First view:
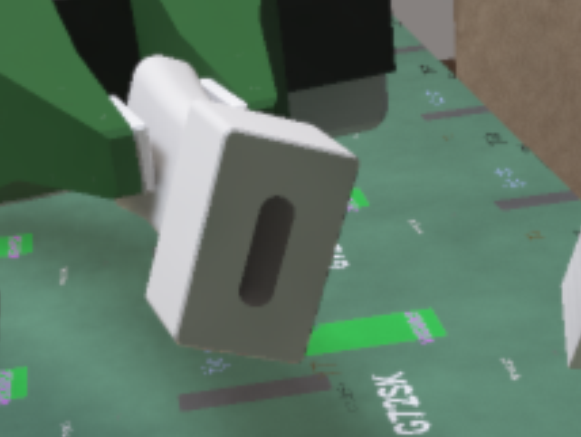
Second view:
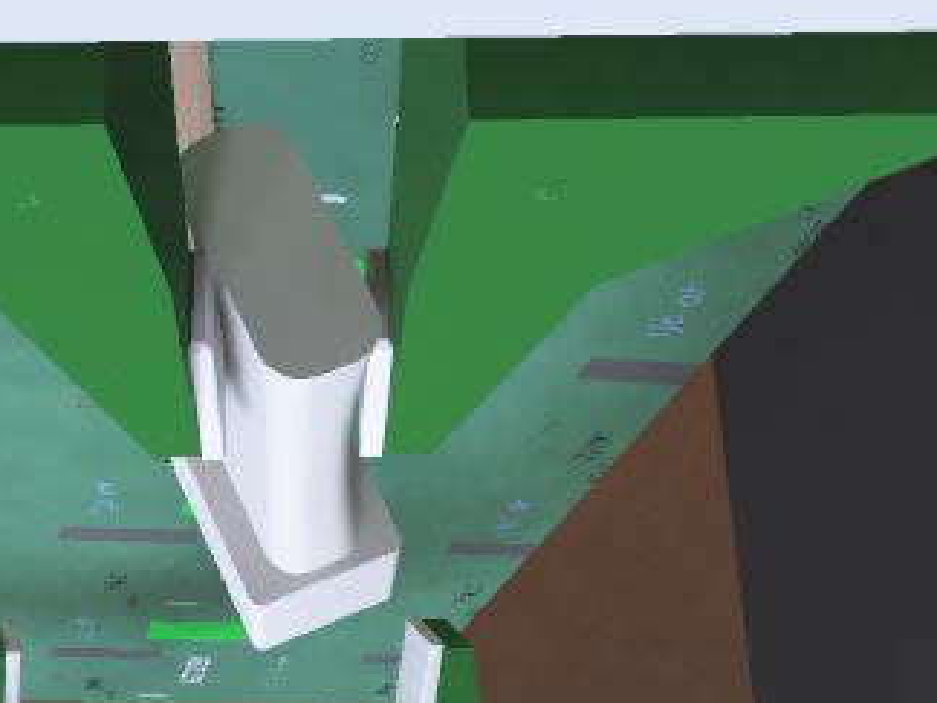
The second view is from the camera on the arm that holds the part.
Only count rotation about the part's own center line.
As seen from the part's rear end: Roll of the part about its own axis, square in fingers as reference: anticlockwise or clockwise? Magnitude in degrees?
anticlockwise, 22.7 degrees
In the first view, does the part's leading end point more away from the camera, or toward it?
toward
